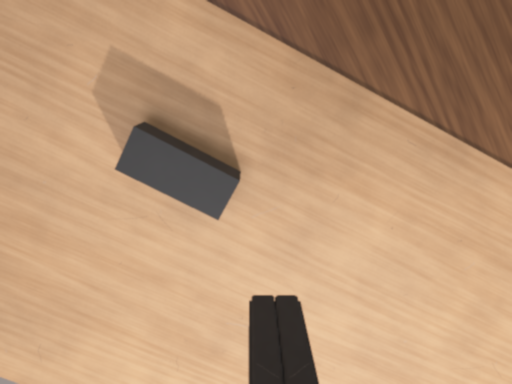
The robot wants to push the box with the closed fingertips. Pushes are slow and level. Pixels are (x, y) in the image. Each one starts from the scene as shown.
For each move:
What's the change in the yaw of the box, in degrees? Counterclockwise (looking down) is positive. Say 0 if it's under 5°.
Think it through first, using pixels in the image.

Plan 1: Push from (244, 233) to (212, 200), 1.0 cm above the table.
Center of mass: (181, 170)
The line of the push goes through the center of mass.
That leaves almost no lever to turn it.
Answer: 0

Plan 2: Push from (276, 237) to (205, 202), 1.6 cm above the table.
Center of mass: (181, 170)
Looking along the push, its line passes 1.0 cm left of the center of mass.
Pushing on the left turns it clockwise.
Answer: -9

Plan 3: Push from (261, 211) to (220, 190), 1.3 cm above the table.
Center of mass: (181, 170)
The line of the push goes through the center of mass.
That leaves almost no lever to turn it.
Answer: 0

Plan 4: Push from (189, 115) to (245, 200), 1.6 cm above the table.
Center of mass: (181, 170)
Looking along the push, its line passes 2.5 cm left of the center of mass.
Pushing on the left turns it clockwise.
Answer: -21

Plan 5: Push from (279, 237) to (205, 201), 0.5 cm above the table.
Center of mass: (181, 170)
Looking along the push, its line passes 1.3 cm left of the center of mass.
Pushing on the left turns it clockwise.
Answer: -12

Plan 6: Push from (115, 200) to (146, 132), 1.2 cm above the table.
Center of mass: (181, 170)
Looking along the push, its line passes 2.9 cm left of the center of mass.
Pushing on the left turns it clockwise.
Answer: -44
